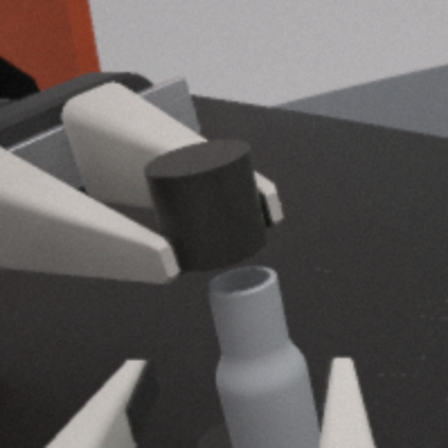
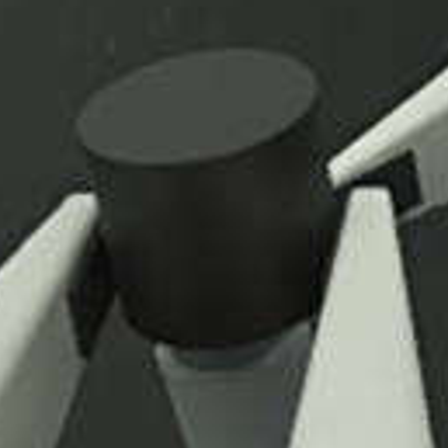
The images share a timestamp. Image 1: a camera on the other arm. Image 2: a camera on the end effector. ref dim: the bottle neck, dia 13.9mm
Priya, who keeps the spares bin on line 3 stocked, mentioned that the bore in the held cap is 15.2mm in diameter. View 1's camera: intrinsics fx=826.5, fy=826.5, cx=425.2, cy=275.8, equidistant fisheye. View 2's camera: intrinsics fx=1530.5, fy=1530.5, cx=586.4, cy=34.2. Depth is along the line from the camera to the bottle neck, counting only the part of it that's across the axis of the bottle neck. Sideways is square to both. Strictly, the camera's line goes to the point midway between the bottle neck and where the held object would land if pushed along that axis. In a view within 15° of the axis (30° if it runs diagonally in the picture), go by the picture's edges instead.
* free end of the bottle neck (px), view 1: (241,279)
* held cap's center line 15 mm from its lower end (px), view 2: (205,139)
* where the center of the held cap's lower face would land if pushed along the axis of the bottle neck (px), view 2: (253,344)
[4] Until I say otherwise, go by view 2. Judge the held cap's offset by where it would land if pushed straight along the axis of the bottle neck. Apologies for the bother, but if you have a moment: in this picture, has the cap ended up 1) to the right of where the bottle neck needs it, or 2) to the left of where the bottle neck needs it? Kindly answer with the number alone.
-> 1
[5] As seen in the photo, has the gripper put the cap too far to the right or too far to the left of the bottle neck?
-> It has put it too far to the right.
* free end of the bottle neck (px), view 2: (231,331)
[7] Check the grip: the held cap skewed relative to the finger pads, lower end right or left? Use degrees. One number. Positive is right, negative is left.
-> +3.4
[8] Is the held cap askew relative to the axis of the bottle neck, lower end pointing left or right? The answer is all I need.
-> left
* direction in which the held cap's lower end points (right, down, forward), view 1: [0.11, 0.89, 0.45]
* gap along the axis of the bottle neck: 7 mm
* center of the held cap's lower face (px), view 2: (236,283)
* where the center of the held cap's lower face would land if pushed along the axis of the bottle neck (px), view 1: (224,281)
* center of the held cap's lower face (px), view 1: (217,248)
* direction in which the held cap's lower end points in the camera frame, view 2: [0.07, 0.90, 0.44]
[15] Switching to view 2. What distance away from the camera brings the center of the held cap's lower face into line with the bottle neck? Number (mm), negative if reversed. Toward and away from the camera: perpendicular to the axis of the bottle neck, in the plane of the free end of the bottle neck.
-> +3
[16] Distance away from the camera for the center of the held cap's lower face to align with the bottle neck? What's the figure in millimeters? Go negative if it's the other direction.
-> +3
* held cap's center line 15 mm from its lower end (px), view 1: (200,175)
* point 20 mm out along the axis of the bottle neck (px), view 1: (222,181)
